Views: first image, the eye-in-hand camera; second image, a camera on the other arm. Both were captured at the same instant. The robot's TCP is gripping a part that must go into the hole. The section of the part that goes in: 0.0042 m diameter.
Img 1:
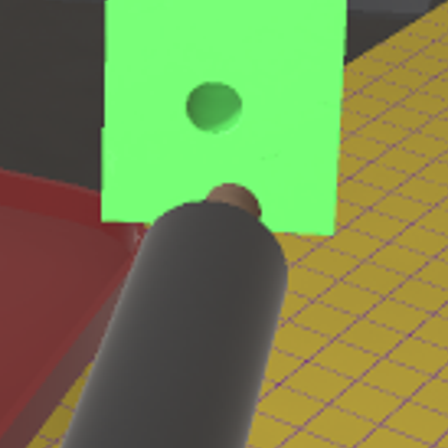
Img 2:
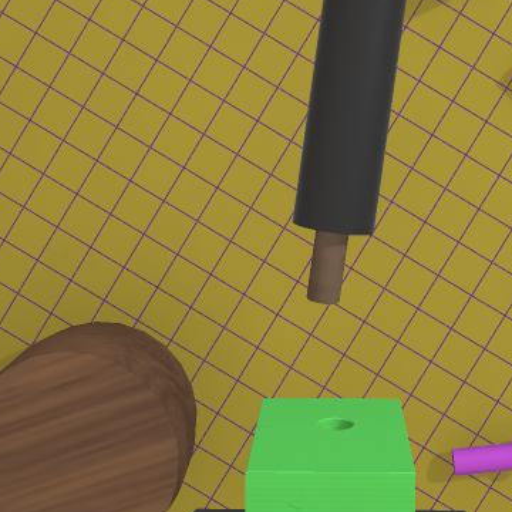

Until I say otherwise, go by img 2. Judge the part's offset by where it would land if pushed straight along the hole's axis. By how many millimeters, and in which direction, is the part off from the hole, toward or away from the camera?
0.7 mm away from the camera
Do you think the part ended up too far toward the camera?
No
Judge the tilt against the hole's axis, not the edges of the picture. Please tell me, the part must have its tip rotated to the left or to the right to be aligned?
To the right.
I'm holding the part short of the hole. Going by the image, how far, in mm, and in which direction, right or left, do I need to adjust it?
1.7 mm, right
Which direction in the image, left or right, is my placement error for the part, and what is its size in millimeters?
Left, 1.7 mm
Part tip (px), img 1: (232, 208)
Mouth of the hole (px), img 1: (214, 108)
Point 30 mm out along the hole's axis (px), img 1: (204, 299)
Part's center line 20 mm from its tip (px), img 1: (187, 347)
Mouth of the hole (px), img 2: (335, 423)
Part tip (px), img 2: (322, 300)
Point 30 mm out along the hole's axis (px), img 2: (337, 185)
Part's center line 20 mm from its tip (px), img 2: (344, 143)
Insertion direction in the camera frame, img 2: [-0.01, 1.00, 0.03]
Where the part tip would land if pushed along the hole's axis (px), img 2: (322, 421)
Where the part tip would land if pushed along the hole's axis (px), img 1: (235, 117)
